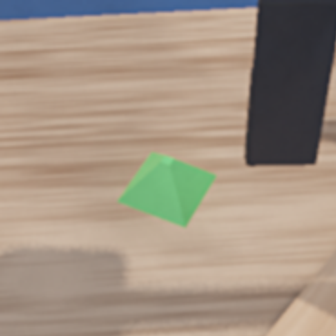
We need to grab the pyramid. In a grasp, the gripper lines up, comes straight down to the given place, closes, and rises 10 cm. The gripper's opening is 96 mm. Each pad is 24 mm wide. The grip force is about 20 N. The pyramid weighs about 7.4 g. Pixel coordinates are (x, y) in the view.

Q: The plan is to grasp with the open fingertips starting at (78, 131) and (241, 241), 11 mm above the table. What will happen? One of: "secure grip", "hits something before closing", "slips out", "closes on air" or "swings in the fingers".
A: slips out
